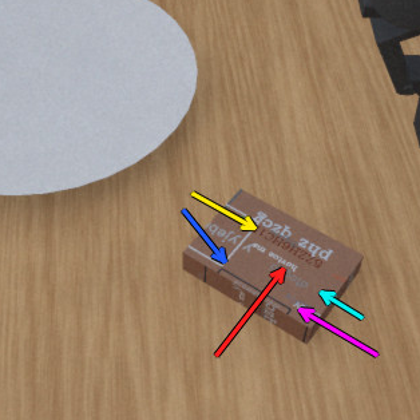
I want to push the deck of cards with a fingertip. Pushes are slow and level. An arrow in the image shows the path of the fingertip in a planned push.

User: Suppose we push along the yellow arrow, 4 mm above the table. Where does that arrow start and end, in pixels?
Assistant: From (193, 193) to (254, 228)

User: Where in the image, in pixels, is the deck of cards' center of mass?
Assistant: (271, 262)

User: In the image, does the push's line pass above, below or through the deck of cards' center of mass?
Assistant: Above it

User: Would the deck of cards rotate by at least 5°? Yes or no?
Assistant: Yes
